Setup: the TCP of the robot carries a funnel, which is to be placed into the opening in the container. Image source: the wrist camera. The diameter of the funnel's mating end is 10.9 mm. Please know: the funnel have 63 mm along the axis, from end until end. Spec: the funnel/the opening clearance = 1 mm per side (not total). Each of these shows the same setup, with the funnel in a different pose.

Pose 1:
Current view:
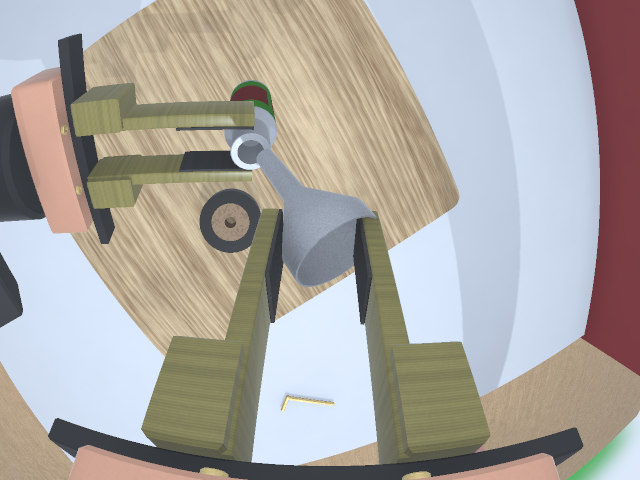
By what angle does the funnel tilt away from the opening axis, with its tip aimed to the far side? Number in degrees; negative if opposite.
-13
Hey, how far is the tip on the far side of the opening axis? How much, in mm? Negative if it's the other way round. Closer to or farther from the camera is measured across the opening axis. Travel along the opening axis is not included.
1.8
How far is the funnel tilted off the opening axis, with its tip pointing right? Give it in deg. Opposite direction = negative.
-23
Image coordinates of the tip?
(264, 156)
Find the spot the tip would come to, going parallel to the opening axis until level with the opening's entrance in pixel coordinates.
(264, 154)

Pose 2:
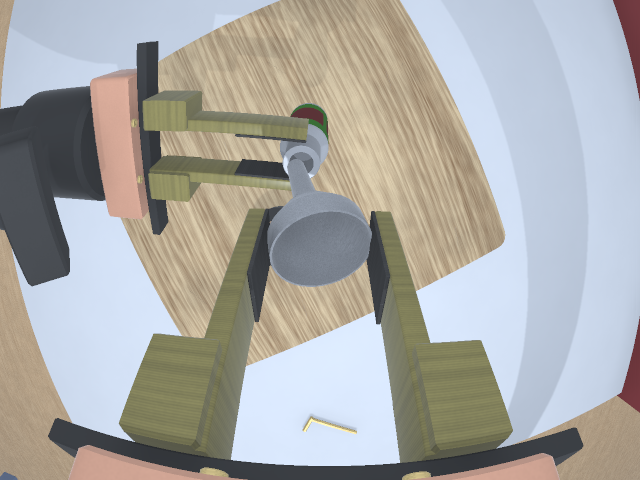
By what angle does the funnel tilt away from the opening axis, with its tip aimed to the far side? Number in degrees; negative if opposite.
-5
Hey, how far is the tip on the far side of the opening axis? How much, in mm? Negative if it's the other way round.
0.6
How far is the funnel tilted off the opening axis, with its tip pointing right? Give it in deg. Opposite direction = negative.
-14
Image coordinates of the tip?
(295, 166)
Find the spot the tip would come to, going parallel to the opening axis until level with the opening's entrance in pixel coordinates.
(296, 163)

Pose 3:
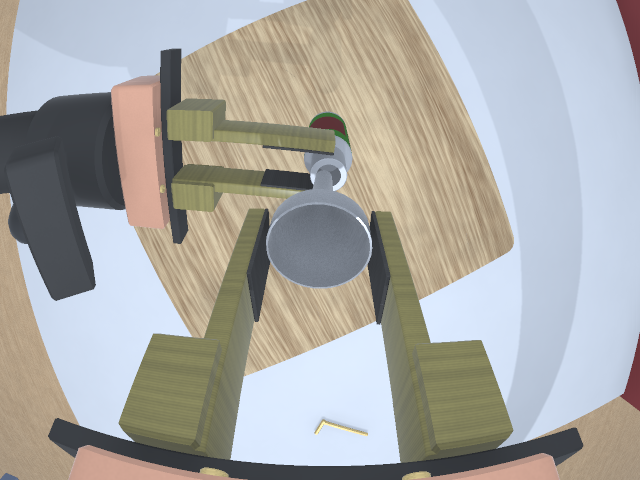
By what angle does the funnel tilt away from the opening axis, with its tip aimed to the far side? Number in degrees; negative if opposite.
0
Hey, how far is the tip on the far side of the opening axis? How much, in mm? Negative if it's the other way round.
0.6
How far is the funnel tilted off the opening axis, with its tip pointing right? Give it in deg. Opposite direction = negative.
1
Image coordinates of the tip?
(323, 177)
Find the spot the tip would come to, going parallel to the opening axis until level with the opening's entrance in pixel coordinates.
(323, 177)

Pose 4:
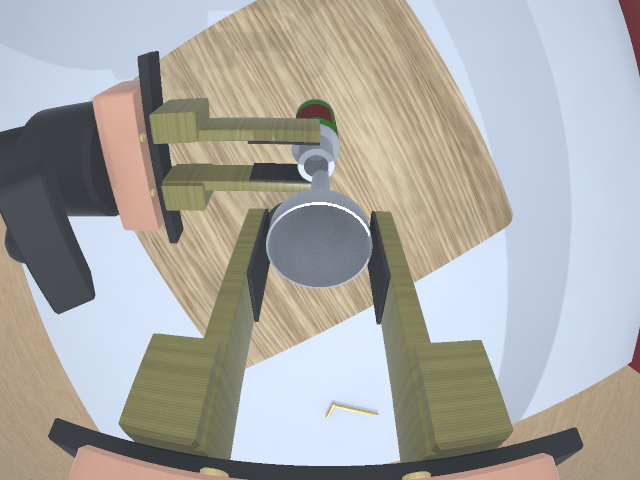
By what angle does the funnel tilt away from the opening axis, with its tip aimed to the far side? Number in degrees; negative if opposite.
4
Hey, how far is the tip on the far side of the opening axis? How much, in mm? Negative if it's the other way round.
5.4
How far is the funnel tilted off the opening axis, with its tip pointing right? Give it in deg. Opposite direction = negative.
2
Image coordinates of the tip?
(320, 177)
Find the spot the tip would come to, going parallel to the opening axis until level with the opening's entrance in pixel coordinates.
(320, 175)

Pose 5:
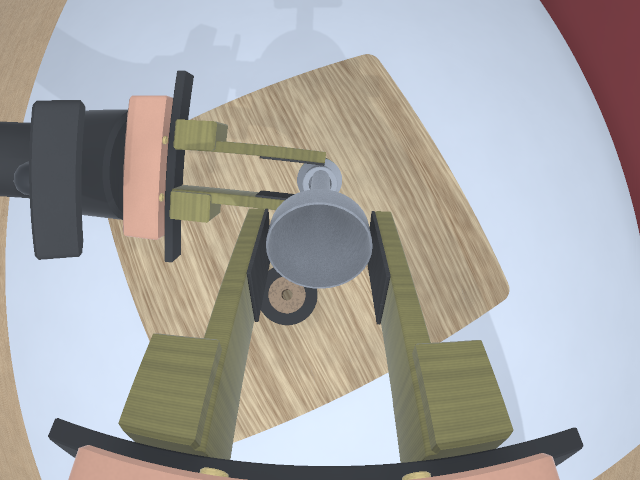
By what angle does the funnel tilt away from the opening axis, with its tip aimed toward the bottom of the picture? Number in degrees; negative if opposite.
-20
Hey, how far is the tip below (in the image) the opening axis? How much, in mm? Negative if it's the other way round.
-4.6
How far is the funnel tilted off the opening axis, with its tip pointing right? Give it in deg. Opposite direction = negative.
2
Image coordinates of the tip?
(320, 177)
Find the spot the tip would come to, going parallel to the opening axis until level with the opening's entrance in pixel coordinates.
(320, 176)

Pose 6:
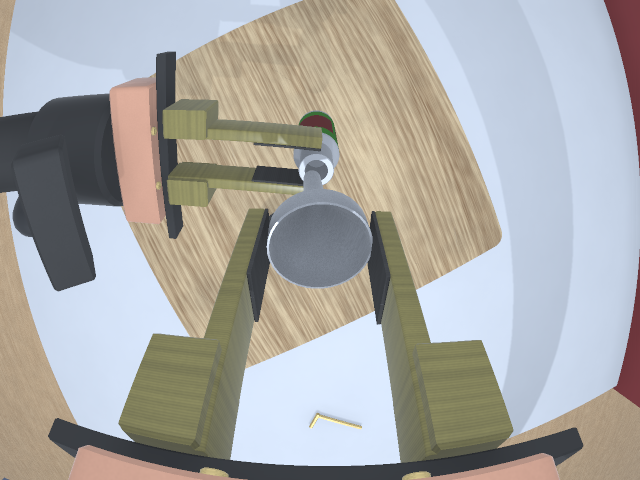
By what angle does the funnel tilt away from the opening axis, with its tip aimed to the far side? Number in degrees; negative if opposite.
0
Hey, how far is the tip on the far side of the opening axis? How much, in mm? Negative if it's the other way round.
-0.5
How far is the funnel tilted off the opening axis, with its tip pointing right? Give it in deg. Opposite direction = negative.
-3
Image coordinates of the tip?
(312, 178)
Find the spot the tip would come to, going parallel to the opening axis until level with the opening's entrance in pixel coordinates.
(312, 169)

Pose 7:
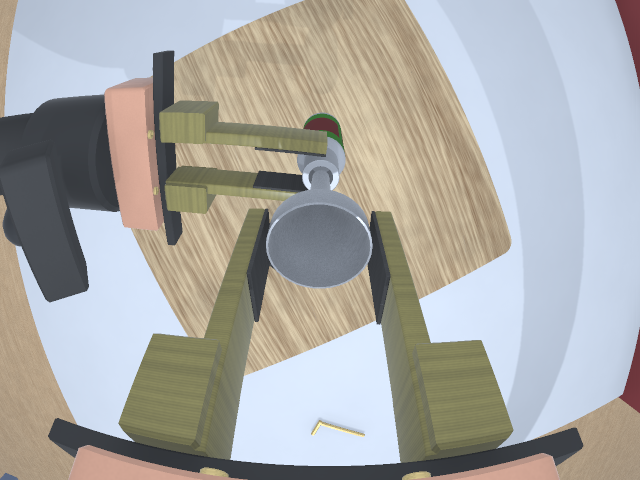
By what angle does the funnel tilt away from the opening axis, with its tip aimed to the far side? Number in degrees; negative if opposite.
0
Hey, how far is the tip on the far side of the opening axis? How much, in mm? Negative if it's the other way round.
0.0
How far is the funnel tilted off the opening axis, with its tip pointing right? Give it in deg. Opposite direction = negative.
0
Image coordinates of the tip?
(320, 177)
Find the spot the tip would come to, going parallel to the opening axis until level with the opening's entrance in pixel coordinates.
(320, 177)

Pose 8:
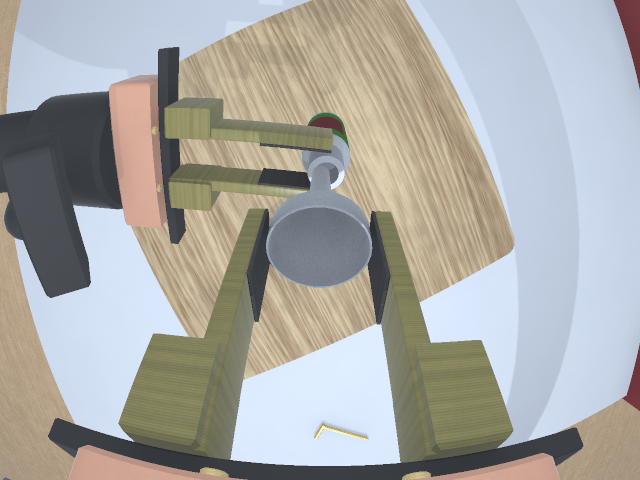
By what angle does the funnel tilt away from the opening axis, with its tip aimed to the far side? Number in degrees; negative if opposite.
-4
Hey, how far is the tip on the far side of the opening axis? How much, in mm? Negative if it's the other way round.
-0.5
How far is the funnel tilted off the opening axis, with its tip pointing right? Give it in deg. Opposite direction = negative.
0
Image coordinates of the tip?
(320, 173)
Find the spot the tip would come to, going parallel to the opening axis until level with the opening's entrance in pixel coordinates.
(320, 172)
